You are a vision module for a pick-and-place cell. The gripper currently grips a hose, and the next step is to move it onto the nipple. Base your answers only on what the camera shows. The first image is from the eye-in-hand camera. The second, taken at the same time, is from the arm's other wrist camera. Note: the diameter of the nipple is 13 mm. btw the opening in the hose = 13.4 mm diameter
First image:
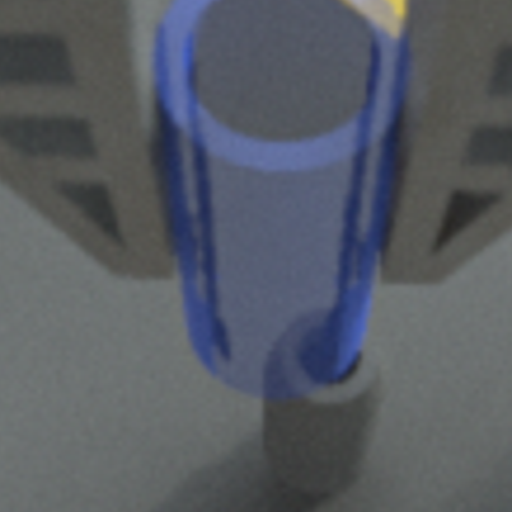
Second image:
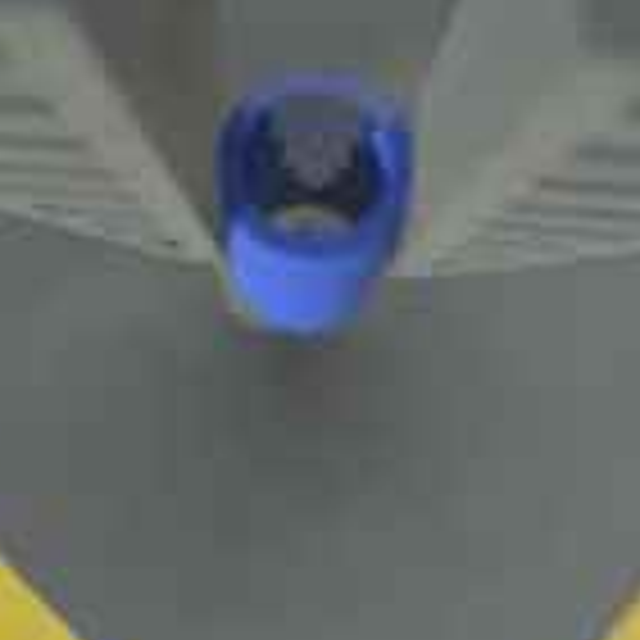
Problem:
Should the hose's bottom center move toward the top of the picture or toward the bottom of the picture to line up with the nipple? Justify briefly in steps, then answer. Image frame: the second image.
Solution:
Bottom at (308, 260), nipple at (266, 247)
Gap along the axis ≈ 4.6 mm
Pushed straight on, it lands at (307, 267)
Its miss has a component of 19.3 px toward the bottom of the picture
Scale that way ≈ 7.94 px/mm
Offset = 19.3 / 7.94 = 2.4 mm
Answer: up
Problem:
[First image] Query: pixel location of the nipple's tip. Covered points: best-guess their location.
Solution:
(328, 354)
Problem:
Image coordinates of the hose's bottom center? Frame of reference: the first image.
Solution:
(276, 314)
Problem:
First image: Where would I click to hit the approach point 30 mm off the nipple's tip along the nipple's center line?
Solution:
(344, 213)
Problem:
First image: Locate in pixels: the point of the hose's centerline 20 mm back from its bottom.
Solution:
(278, 220)
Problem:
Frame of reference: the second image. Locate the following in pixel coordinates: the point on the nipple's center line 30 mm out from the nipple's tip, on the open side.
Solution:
(262, 187)
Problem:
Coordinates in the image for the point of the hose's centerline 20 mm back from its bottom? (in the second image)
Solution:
(311, 223)
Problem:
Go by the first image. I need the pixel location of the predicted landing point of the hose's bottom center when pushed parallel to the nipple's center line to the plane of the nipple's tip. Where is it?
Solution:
(275, 333)
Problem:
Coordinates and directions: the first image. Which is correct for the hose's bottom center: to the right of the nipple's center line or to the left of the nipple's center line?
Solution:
left
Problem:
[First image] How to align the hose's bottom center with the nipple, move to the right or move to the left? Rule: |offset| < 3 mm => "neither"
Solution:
right
